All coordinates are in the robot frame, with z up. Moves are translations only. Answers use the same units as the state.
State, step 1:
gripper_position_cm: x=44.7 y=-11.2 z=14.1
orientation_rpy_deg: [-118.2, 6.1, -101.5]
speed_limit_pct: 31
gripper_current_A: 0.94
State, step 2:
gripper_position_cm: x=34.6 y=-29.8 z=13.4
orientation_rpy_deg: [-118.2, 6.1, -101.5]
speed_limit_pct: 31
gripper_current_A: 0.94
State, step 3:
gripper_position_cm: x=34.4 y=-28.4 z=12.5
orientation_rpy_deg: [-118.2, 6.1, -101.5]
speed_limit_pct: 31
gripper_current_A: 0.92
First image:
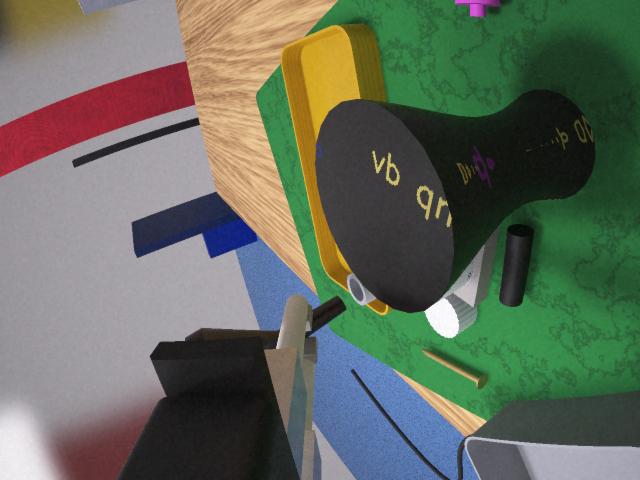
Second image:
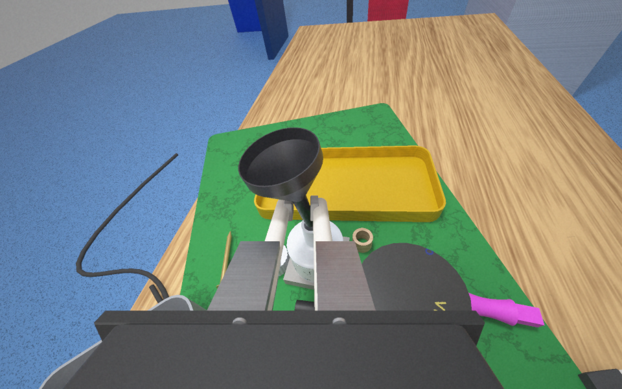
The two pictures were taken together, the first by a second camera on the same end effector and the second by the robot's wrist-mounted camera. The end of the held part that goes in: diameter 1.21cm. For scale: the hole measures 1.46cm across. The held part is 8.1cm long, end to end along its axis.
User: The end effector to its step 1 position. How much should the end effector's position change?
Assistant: x=10.3 y=17.2 z=1.6
